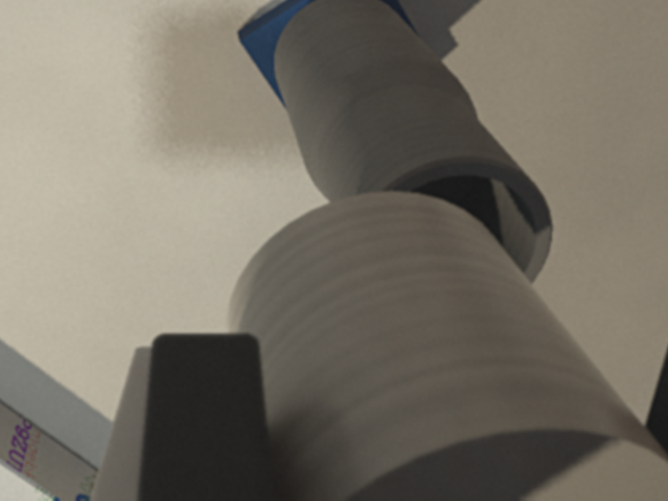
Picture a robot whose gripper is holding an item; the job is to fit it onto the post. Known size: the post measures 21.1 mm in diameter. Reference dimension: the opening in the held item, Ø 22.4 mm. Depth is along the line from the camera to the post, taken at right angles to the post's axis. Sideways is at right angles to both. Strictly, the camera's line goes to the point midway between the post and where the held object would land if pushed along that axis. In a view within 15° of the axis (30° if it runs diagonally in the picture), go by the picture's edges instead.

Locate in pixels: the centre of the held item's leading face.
[369, 317]

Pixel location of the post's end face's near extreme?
[420, 172]

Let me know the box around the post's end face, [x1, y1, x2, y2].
[357, 162, 550, 326]

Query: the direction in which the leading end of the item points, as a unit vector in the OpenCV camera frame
[-0.09, -0.40, 0.91]

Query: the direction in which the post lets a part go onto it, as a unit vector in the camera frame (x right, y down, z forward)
[-0.03, -0.40, 0.92]

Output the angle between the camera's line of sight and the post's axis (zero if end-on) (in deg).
37

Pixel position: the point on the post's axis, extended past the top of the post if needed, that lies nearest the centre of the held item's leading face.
[492, 314]

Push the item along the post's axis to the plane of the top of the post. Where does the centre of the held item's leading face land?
[345, 251]

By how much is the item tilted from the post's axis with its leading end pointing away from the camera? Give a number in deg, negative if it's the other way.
-2

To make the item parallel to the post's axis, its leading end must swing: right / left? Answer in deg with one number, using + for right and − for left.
3

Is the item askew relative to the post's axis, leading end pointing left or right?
Left

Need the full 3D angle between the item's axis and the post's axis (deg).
3
